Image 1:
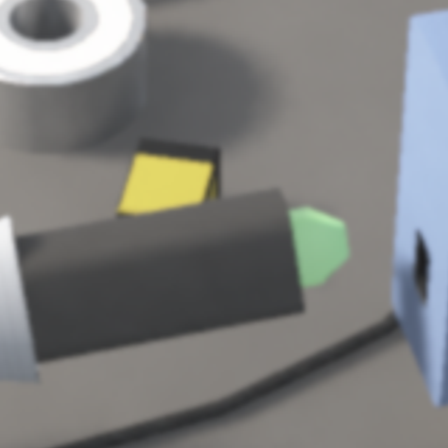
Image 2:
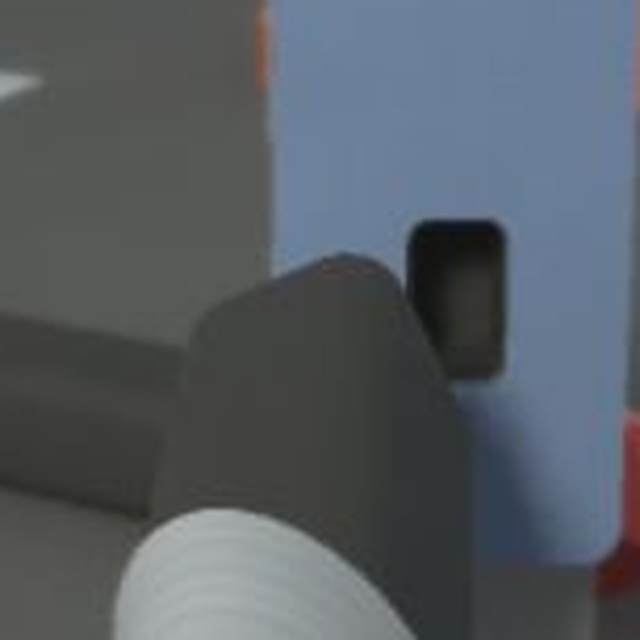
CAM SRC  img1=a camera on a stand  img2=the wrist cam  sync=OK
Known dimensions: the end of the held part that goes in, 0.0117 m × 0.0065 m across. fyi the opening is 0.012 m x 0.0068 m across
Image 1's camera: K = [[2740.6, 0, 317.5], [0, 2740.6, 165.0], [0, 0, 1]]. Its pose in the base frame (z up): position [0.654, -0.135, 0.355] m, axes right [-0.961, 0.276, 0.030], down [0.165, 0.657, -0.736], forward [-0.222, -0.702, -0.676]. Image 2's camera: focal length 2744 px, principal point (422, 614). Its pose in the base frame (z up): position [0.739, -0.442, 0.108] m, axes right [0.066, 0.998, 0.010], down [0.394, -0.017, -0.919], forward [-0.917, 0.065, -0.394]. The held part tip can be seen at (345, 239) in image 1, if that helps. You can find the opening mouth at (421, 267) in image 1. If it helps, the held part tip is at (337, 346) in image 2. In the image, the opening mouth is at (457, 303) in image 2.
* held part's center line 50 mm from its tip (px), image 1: (38, 297)
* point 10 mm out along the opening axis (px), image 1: (361, 278)
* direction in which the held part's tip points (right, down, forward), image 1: [0.98, -0.18, 0.10]
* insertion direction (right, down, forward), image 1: [0.96, -0.17, 0.22]
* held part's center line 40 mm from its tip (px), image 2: (308, 621)
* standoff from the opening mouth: 9.9 mm
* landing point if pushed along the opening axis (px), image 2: (332, 305)
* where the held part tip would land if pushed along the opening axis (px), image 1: (404, 229)
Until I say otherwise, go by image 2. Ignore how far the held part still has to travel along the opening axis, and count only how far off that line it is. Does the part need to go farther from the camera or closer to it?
Farther from the camera, by 1.7 mm.
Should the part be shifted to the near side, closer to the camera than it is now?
No
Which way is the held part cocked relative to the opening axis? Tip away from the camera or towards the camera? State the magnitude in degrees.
towards, 5°
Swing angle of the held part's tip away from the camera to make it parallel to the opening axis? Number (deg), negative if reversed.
5
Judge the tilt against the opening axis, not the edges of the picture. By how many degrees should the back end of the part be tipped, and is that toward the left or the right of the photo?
6°, toward the right.
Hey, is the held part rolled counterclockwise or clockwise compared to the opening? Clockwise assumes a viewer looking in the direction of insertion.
counterclockwise
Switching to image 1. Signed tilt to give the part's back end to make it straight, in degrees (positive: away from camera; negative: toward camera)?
-7°
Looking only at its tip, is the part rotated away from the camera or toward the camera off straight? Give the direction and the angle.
Toward the camera, 7°
